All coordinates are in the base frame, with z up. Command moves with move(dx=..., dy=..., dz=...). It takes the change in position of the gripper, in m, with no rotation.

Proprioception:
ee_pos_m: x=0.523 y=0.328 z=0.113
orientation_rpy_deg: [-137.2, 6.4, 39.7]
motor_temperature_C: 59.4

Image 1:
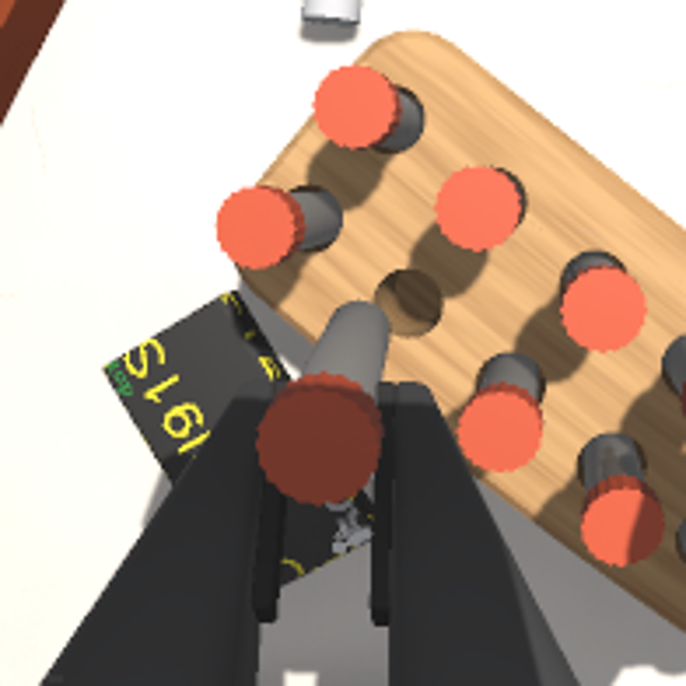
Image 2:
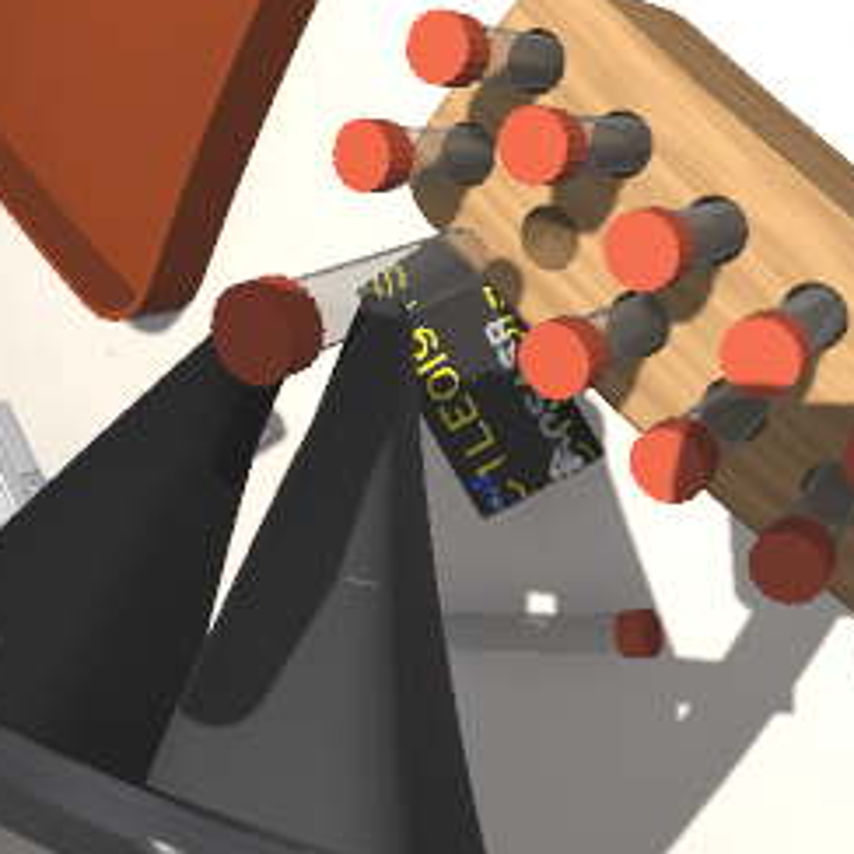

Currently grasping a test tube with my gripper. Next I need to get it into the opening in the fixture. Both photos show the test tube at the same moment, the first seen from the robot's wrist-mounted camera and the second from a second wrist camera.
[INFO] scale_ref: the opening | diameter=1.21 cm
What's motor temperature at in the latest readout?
59.4 C
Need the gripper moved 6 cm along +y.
move(dx=0.000, dy=0.060, dz=0.000)
